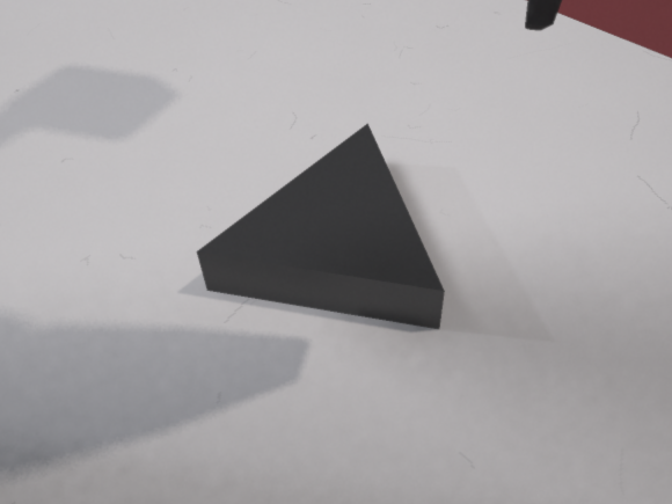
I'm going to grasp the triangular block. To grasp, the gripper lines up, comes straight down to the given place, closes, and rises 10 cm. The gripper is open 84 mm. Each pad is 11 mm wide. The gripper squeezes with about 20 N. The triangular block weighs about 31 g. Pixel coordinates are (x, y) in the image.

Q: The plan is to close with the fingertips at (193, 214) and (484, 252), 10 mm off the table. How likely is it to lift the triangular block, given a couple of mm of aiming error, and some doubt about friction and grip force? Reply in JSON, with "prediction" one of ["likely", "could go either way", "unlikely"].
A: {"prediction": "could go either way"}
